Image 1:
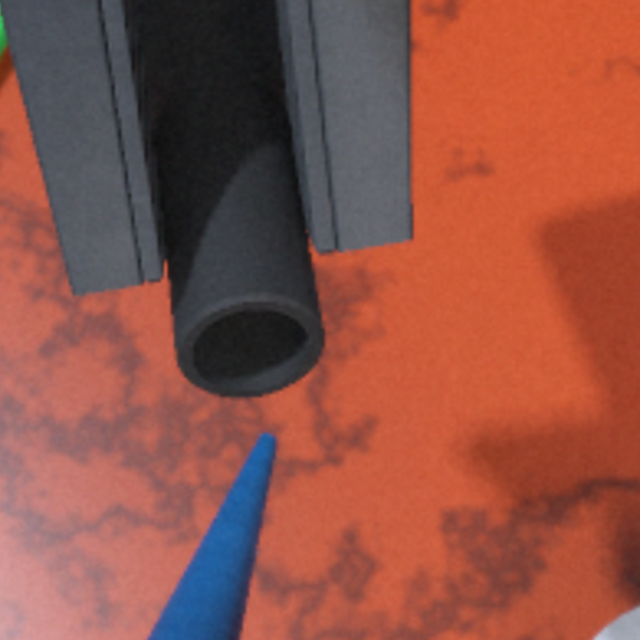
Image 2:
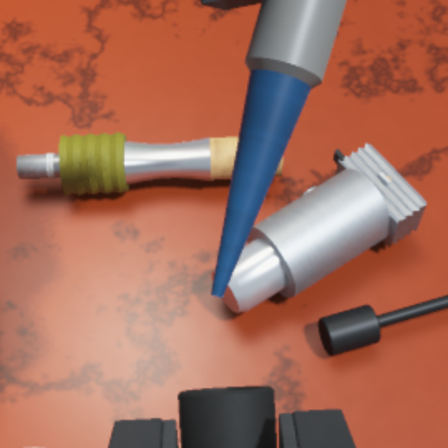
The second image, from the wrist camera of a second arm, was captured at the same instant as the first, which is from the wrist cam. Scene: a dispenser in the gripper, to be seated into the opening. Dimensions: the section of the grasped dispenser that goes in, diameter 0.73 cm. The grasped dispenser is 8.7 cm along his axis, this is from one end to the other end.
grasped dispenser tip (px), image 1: (268, 440)
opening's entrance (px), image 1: (250, 351)
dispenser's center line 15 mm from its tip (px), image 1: (212, 592)
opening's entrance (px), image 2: (225, 388)
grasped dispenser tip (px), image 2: (216, 296)
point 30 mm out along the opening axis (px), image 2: (211, 141)
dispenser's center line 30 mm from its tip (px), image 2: (291, 43)
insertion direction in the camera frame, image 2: [0.06, 1.00, 0.01]
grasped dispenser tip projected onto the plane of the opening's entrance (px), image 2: (222, 389)
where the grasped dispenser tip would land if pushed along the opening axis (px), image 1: (253, 332)
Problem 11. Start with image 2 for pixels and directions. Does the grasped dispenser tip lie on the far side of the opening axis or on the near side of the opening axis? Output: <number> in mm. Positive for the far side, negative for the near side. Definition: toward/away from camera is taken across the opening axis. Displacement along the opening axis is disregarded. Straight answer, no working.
-2.1
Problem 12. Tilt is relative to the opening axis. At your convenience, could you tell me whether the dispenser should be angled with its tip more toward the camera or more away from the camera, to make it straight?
Toward
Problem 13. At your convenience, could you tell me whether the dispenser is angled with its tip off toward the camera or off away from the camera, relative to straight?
Away
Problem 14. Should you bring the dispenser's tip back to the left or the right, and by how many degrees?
The right, 19.8°
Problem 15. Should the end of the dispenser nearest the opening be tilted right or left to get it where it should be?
right
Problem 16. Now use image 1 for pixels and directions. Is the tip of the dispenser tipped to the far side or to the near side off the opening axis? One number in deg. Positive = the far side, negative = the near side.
+5.8
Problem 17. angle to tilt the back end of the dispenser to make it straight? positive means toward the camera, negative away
-5.8°
